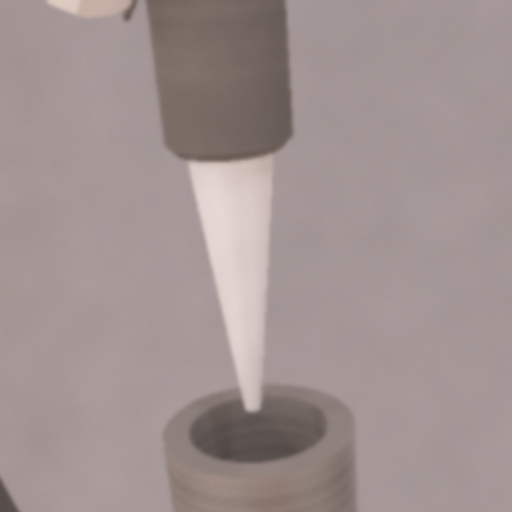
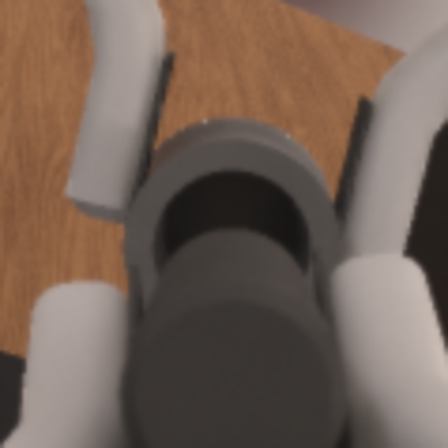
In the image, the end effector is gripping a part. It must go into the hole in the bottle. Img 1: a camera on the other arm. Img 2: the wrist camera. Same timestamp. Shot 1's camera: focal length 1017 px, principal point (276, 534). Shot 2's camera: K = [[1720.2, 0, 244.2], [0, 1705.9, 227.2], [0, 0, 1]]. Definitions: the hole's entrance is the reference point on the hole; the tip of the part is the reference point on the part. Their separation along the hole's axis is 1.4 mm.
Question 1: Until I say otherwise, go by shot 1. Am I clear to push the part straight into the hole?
Yes. It's lined up and straight, so push it straight in.
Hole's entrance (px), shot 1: (258, 427)
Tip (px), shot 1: (253, 407)
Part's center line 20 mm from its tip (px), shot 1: (238, 243)
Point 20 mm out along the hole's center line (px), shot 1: (243, 263)
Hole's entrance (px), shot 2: (232, 248)
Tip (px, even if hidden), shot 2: (230, 273)
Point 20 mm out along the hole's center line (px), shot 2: (233, 264)
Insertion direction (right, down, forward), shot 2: [-0.01, -0.06, 1.00]
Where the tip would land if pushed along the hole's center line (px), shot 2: (230, 271)
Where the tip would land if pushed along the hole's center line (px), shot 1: (254, 418)
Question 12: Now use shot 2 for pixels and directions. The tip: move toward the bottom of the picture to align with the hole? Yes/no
No
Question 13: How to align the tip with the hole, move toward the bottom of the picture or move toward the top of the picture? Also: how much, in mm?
3 mm up
